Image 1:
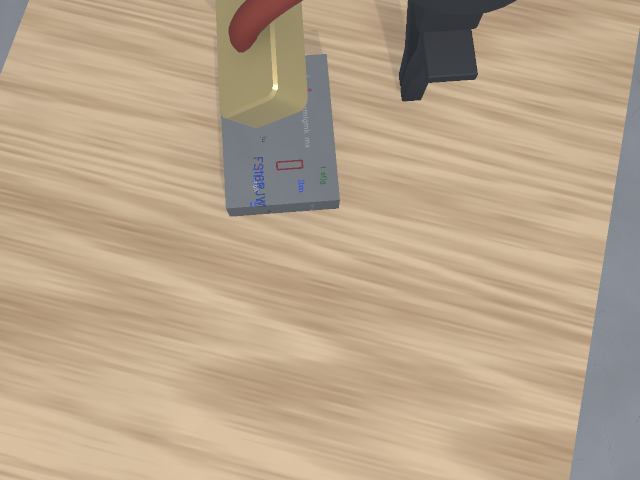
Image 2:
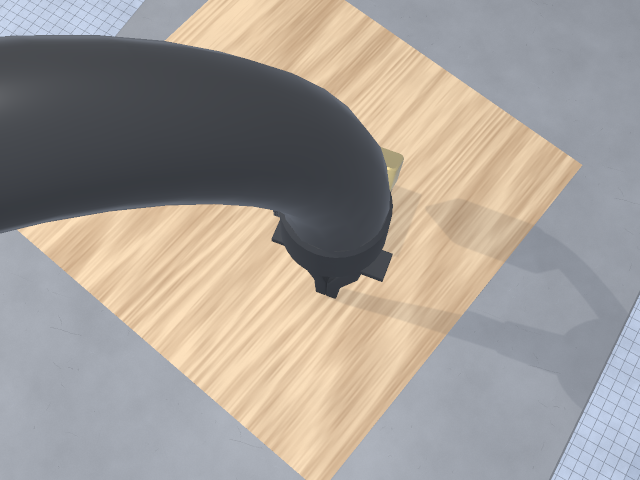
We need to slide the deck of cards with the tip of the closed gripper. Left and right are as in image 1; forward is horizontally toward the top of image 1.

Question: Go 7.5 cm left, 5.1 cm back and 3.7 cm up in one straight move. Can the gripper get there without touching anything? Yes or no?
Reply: Yes
